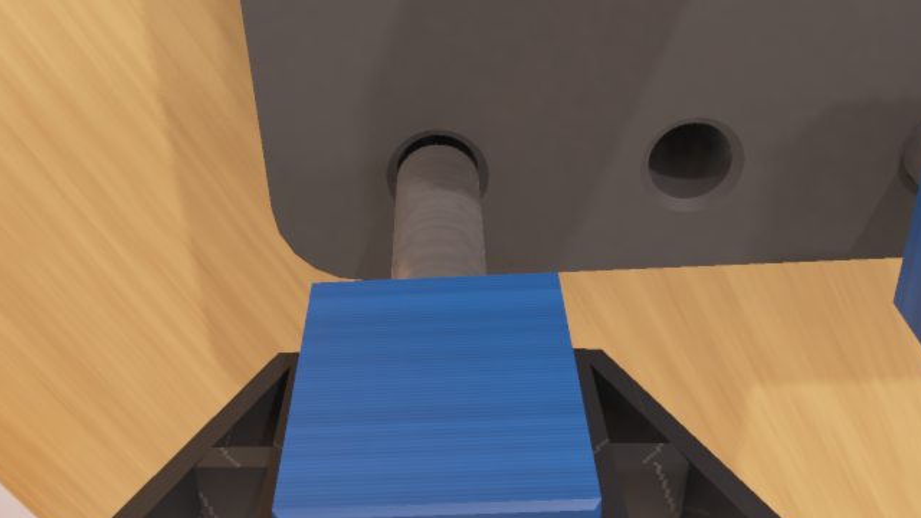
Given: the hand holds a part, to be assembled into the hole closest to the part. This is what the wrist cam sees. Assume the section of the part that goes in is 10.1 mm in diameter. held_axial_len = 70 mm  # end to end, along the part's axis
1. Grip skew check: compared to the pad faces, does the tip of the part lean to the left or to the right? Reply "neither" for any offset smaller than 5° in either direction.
neither
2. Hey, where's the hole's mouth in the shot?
[437, 177]
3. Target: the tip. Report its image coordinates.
[437, 177]
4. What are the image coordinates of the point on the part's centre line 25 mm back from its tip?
[439, 284]
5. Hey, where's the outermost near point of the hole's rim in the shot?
[437, 138]
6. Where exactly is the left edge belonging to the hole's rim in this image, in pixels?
[396, 177]
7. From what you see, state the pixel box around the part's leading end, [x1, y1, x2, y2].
[407, 150, 467, 204]
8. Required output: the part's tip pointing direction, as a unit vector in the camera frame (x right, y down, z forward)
[0.01, -0.56, 0.83]
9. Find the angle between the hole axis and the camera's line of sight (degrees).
26.4°
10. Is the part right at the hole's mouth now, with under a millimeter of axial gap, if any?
yes
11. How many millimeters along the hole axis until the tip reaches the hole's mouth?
0.2 mm
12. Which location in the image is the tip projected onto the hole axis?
[437, 177]
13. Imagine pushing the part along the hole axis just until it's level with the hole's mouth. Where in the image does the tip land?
[437, 177]
